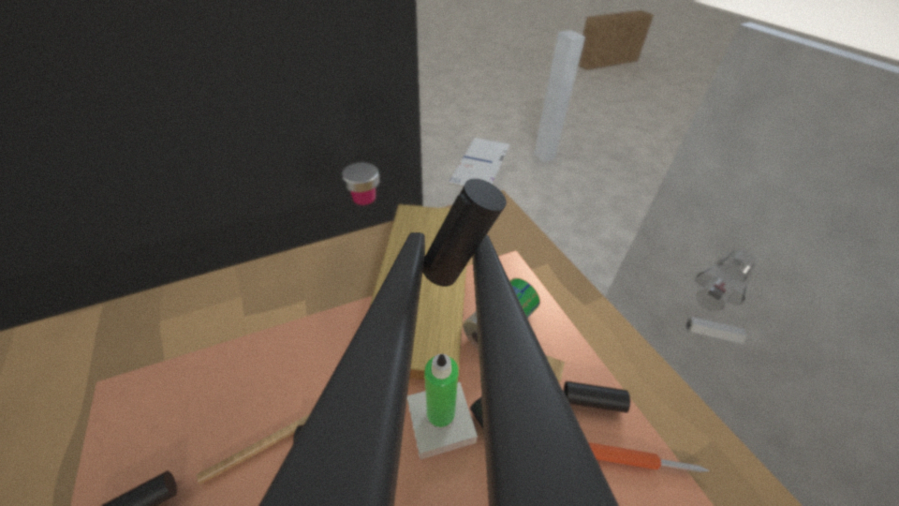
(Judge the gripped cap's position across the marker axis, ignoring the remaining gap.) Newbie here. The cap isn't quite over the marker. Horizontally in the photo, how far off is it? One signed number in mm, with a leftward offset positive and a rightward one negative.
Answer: +1 mm
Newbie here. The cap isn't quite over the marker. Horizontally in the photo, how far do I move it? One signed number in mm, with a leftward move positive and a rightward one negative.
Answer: -1 mm
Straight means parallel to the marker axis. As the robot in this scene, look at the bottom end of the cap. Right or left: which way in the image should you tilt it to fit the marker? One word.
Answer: right
